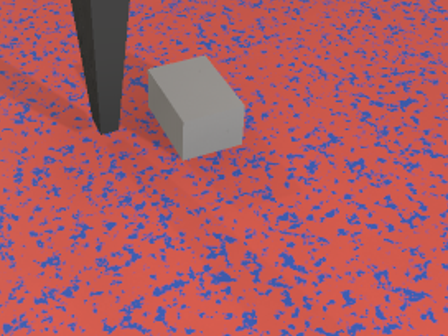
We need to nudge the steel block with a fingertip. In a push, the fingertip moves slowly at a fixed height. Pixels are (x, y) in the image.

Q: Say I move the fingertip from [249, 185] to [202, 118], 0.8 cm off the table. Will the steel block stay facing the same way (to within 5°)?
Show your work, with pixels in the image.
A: In the image, it goes mostly up.
The center of mass is at [194, 106].
The push's line passes through the center of mass.
Pushing up, through the center of mass, slides it with almost no turn.
Answer: Yes.
